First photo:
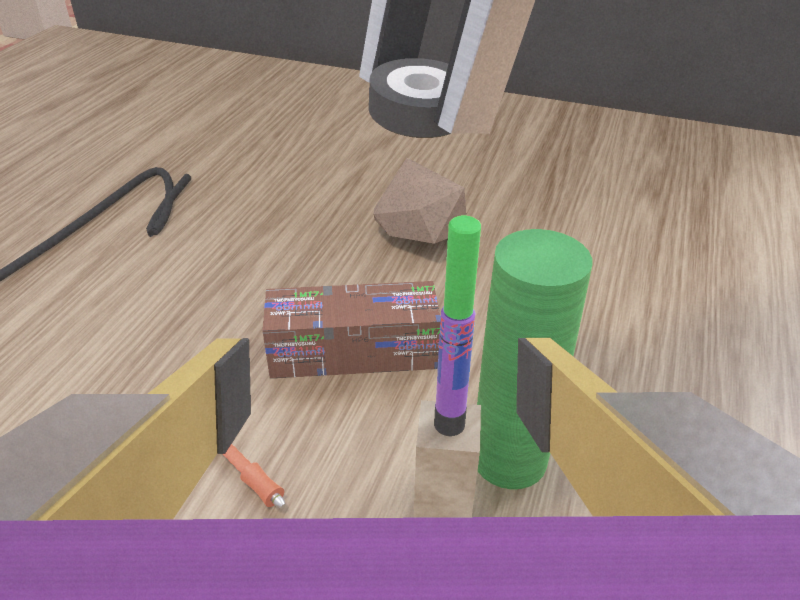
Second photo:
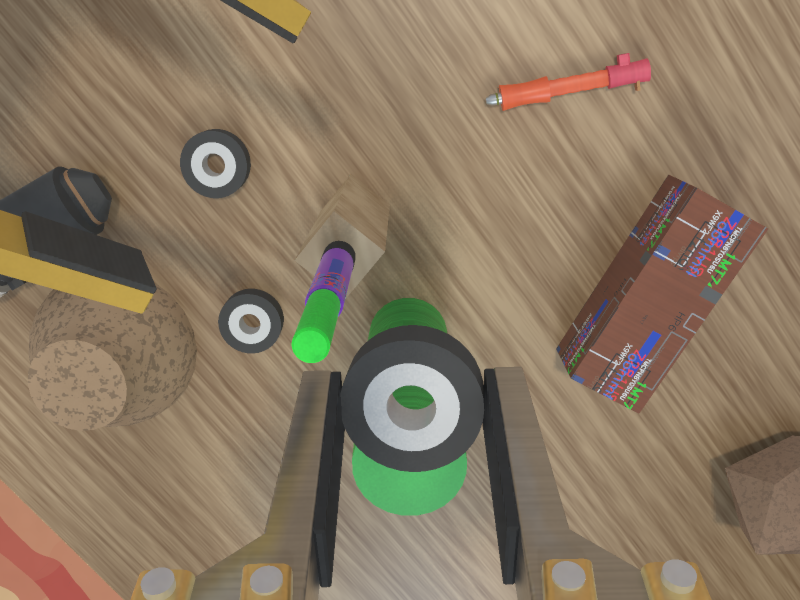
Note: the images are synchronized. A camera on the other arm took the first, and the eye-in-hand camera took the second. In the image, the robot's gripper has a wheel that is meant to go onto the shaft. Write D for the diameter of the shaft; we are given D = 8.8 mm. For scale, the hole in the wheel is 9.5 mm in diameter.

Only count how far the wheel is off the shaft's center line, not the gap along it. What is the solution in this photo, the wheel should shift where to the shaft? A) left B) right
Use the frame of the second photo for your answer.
A

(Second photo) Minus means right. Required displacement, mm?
23.3 mm

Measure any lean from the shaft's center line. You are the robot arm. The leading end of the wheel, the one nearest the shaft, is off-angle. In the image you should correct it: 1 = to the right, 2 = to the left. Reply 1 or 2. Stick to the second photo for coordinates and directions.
2
